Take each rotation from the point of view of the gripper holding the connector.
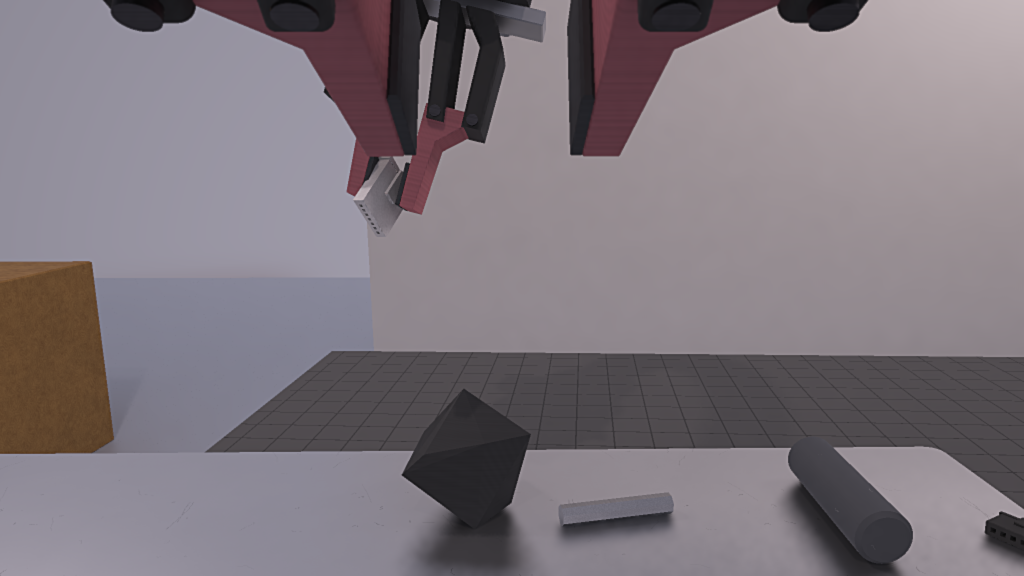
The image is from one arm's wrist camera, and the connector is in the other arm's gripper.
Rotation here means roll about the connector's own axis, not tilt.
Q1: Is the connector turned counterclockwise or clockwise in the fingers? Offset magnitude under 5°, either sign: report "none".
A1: clockwise
